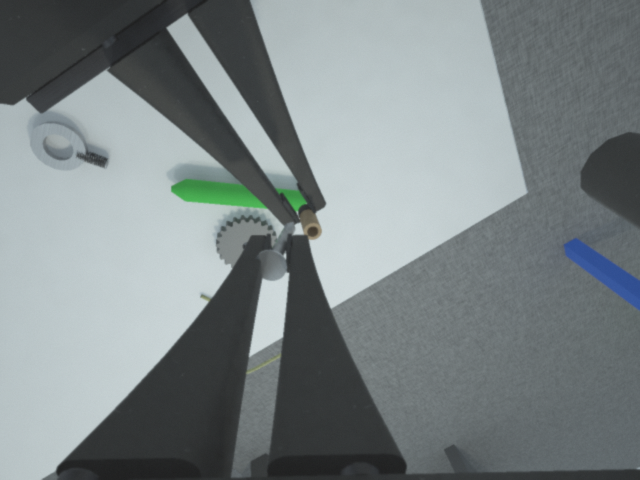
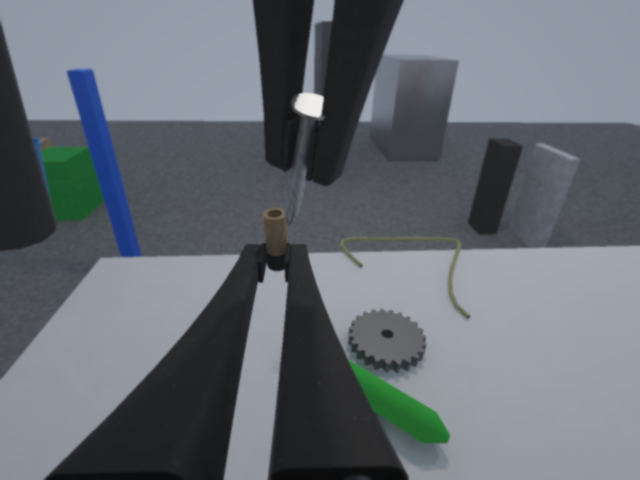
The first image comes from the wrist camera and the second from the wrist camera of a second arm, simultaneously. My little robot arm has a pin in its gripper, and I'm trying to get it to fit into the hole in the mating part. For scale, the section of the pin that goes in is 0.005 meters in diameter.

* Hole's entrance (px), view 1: (312, 231)
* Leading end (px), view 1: (292, 222)
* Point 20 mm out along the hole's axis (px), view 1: (319, 252)
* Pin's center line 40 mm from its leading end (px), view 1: (273, 260)
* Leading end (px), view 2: (288, 226)
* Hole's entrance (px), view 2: (274, 213)
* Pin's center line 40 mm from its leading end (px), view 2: (310, 120)
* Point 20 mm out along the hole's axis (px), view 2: (271, 161)
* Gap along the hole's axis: 0.4 mm
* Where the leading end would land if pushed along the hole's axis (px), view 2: (288, 227)
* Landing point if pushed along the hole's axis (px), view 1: (292, 222)
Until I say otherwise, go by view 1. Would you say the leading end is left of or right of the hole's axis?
Left
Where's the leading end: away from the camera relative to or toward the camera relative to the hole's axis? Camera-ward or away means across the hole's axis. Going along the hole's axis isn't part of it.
Toward
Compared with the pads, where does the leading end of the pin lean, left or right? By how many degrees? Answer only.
Right, 7°
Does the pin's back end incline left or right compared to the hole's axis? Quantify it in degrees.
Left, 13°
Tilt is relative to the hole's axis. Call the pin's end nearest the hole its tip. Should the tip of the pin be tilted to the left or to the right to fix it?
The tip should be tilted to the left.
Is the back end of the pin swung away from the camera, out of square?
No
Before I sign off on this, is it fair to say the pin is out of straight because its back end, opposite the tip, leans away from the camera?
No
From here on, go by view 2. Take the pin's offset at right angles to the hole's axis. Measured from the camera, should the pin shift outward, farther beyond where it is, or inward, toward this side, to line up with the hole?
Outward
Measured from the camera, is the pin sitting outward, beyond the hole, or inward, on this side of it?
Inward
